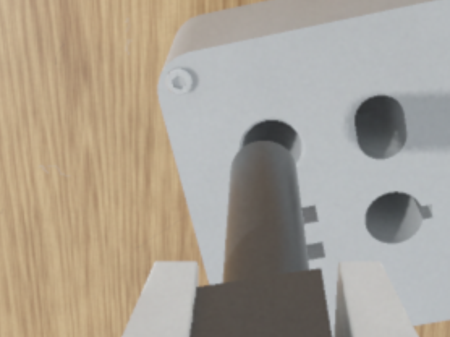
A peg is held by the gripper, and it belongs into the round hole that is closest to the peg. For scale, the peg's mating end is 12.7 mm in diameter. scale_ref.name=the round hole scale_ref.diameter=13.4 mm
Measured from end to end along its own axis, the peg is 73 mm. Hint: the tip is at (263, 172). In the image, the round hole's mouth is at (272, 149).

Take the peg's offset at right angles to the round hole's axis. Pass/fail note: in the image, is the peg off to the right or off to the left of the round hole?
Off to the left
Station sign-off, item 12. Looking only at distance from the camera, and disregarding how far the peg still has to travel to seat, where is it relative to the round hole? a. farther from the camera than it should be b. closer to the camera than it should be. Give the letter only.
b
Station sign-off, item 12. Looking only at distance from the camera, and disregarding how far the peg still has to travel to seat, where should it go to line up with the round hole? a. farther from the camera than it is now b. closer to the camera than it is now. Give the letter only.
a
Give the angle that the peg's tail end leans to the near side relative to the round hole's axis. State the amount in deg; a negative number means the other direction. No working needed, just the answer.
0.0
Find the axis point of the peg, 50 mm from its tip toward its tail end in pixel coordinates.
(267, 321)
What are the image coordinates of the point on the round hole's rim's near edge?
(270, 120)
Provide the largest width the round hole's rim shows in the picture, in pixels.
60 px
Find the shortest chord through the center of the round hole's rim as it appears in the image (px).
56 px
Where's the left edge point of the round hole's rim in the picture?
(242, 150)
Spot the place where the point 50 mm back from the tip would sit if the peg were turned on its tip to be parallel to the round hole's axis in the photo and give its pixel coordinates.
(267, 321)
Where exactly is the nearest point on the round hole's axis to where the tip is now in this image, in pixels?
(274, 199)
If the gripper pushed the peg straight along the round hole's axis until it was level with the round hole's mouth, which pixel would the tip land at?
(262, 125)
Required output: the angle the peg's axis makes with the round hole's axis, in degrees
0.0°
